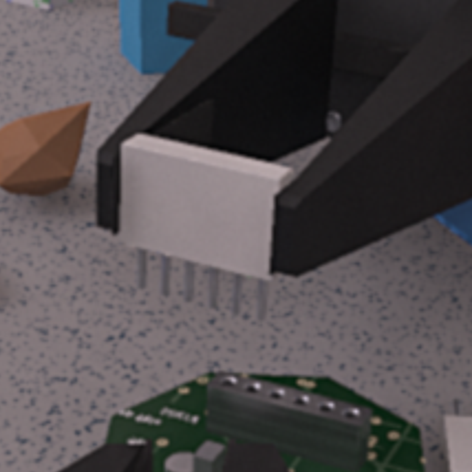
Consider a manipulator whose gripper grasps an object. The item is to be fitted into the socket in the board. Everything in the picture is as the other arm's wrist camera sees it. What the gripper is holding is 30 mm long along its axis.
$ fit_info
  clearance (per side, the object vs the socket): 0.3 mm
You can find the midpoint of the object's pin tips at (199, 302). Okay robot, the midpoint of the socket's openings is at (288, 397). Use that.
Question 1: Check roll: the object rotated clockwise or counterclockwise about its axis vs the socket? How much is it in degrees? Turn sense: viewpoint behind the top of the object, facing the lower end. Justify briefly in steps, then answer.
Across its lower end, its midline runs from (137, 286) to (263, 319)
Matched to the socket, that would run from (137, 286) to (263, 319)
So it's rolled about 0°
Final answer: 0°
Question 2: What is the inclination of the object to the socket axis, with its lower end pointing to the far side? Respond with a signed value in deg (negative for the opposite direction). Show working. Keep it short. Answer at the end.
If it were straight, the object would be seen about 62° from end-on
It's seen about 63° from end-on
Its top leans 63 - 62 = 1° to the far side, so its lower end points to the near side
Final answer: -1
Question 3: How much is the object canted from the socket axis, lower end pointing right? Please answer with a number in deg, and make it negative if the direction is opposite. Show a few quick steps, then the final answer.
Lower end at (199, 302)
20 mm back along its center line: (204, 205)
If it were straight, that would be at (200, 206)
The difference has a component of 3.9 px right
At about 5.46 px/mm, that's 3.9 / 5.46 = 0.7 mm
Its top leans asin(0.7 / 20) = 2° that way, so its lower end points left
Final answer: -2
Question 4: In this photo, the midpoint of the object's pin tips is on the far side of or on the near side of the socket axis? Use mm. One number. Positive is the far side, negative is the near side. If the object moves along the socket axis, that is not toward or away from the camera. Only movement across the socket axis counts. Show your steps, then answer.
Lower end at (199, 302), socket at (288, 397)
Gap along the axis ≈ 15.1 mm
Pushed straight in, it lands at (199, 370)
Its miss has a component of 24.8 px to the far side
Scale that way ≈ 2.72 px/mm
Offset = 24.8 / 2.72 = 9.1 mm
Final answer: 9.1
